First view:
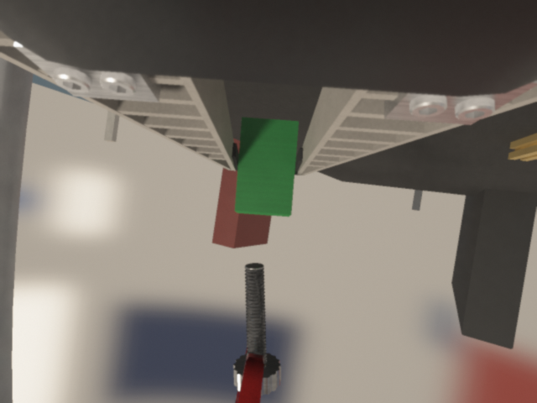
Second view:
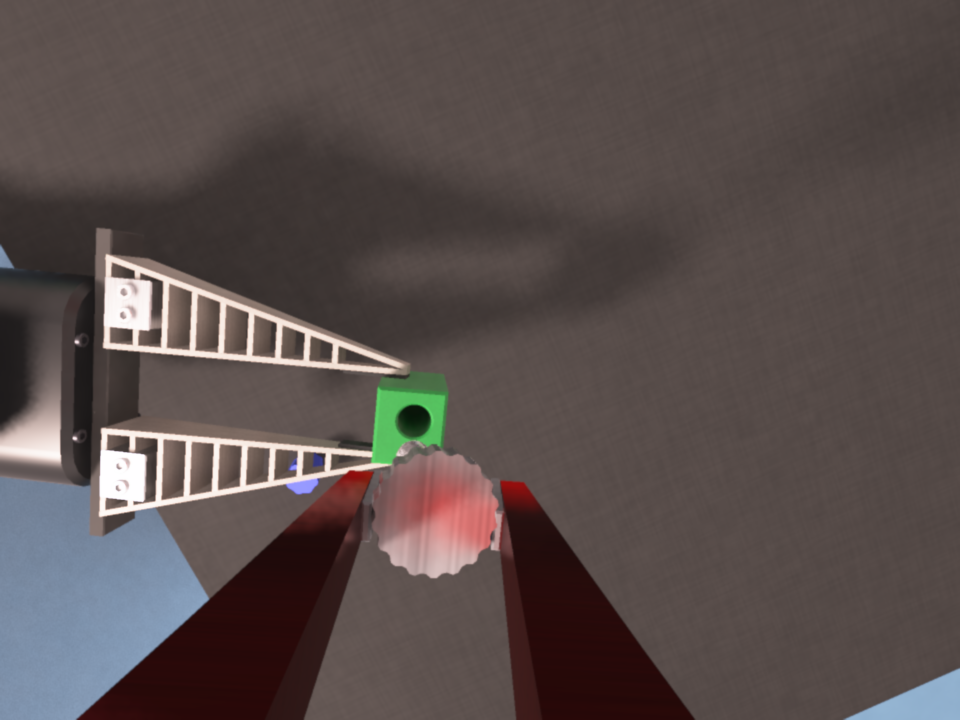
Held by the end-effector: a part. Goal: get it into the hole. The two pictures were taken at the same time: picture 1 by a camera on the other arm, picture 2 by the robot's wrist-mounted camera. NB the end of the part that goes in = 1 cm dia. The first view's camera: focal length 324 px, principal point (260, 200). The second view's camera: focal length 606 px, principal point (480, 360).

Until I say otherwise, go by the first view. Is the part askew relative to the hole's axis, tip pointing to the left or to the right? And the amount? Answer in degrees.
left, 6°

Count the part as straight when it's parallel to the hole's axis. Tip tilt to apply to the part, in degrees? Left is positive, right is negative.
-6°

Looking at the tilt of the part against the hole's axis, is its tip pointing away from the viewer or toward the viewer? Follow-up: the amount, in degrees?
toward, 4°

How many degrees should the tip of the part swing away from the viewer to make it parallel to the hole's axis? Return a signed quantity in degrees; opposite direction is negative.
4

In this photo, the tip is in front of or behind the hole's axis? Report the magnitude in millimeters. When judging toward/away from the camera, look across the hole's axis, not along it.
behind, 0.4 mm

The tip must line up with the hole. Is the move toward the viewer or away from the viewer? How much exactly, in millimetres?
toward, 0.4 mm

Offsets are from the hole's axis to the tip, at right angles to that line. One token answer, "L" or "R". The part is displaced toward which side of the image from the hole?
L
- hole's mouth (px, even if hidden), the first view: (267, 213)
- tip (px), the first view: (254, 265)
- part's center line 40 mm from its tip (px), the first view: (256, 343)
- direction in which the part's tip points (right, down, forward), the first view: [-0.03, -1.00, -0.09]
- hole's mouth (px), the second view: (414, 421)
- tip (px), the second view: (413, 457)
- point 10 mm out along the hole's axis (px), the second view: (414, 428)
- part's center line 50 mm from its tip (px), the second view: (431, 501)
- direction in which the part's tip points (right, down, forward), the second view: [-0.18, -0.02, 0.98]
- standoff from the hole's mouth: 25.8 mm
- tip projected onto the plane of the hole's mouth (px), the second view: (414, 435)
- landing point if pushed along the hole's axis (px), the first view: (258, 213)
